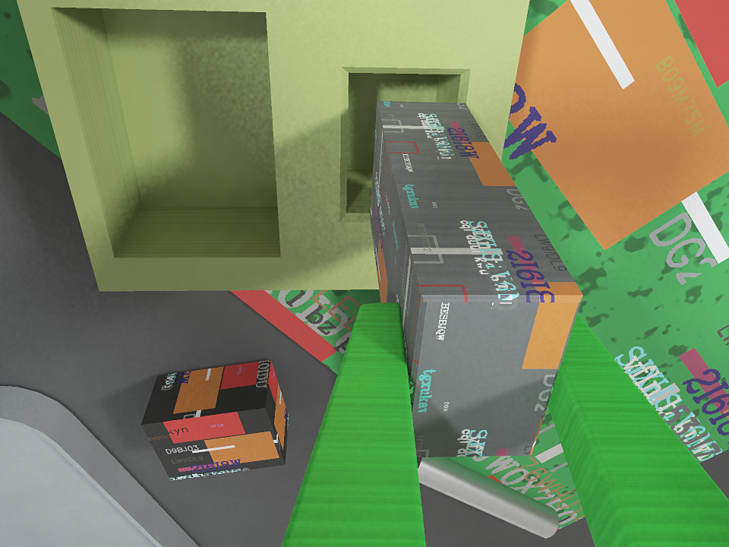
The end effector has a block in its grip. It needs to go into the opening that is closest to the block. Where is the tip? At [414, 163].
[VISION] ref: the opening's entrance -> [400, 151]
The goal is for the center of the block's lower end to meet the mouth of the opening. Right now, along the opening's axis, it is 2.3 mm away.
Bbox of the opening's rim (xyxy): [346, 74, 462, 216]
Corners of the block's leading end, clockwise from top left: [379, 102], [461, 105], [445, 216], [372, 215]
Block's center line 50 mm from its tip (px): [444, 260]
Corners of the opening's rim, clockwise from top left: [348, 74], [462, 76], [444, 216], [346, 216]
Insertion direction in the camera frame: [-0.06, -0.57, 0.82]
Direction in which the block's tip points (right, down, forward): [-0.06, -0.57, 0.82]
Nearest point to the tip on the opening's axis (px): [401, 154]
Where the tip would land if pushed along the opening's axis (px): [413, 160]
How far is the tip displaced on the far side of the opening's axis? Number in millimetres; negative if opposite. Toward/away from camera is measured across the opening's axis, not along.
3.8
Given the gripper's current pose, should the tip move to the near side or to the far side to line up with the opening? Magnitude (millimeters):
Near side, 3.8 mm
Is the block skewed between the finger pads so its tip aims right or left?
Left
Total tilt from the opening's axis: 0 degrees
